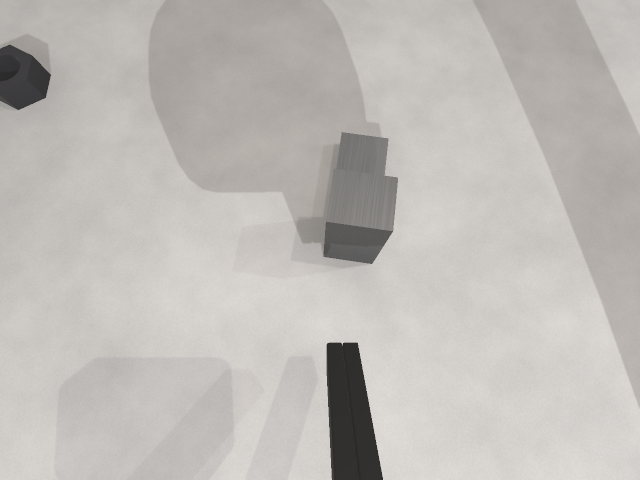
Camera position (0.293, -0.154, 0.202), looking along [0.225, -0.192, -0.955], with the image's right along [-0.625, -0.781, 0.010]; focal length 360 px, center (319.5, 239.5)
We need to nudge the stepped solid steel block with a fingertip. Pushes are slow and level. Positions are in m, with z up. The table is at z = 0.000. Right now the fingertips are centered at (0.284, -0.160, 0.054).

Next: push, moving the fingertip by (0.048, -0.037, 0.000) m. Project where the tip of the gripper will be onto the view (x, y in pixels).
(335, 213)

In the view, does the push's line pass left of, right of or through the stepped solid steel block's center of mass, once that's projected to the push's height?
Left of it

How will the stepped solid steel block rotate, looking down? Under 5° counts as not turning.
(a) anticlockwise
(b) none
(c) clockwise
c
